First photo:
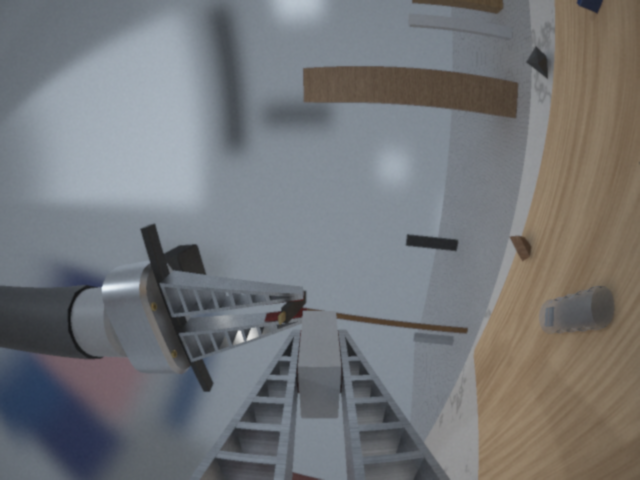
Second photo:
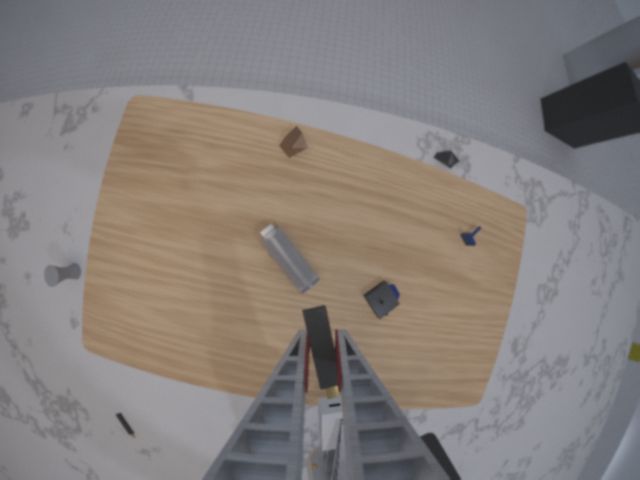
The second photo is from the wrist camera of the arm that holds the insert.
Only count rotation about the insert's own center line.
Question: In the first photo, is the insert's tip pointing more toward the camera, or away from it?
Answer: Toward
